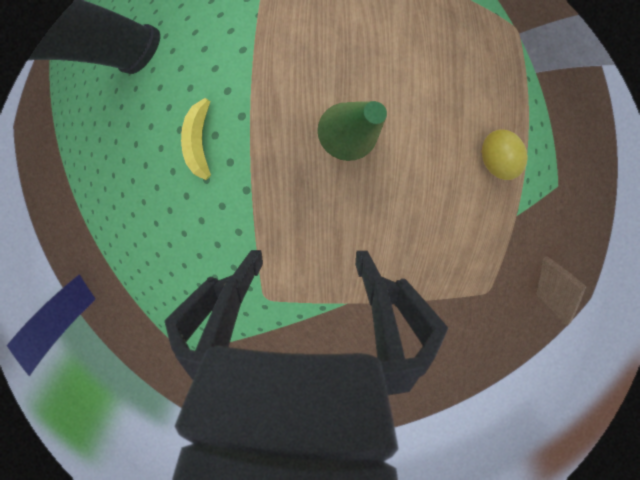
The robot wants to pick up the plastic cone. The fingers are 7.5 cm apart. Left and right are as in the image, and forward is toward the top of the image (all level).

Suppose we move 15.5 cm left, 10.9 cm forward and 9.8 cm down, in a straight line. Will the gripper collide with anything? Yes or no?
No

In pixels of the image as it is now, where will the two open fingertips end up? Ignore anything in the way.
[169, 145] and [215, 135]

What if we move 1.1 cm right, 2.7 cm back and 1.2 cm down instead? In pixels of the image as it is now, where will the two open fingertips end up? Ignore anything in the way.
[281, 276] and [363, 276]

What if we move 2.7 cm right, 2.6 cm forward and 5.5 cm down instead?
[300, 207] and [375, 208]

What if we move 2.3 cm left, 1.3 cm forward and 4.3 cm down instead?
[250, 224] and [326, 223]

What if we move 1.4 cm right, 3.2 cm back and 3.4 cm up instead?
[275, 316] and [376, 315]
